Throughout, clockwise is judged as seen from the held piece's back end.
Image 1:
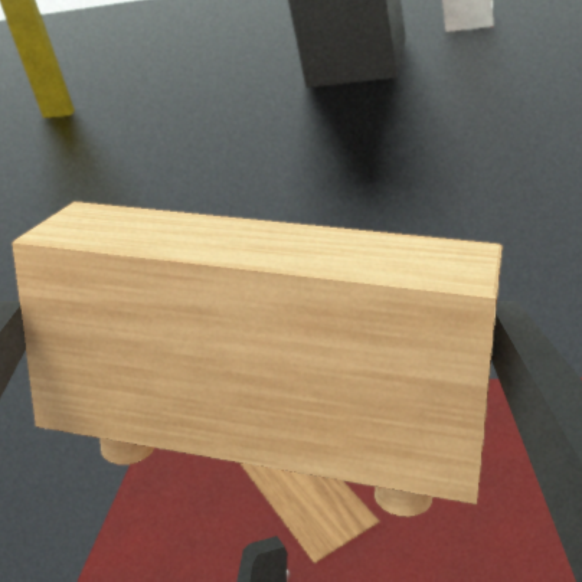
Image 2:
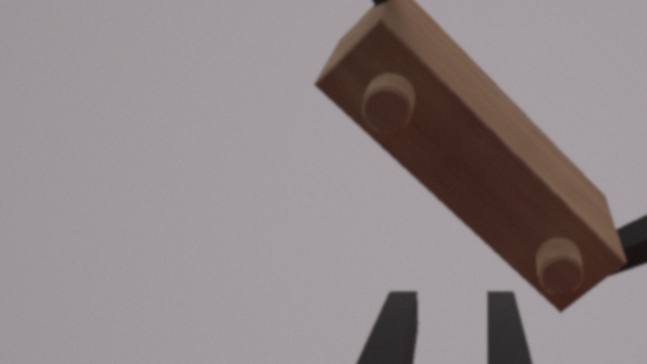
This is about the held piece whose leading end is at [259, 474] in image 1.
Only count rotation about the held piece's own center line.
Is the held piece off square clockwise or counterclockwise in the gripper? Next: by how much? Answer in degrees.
15.6° clockwise
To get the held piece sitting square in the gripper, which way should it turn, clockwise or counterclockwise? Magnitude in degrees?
15.6° counterclockwise
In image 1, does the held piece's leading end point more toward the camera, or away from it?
Away
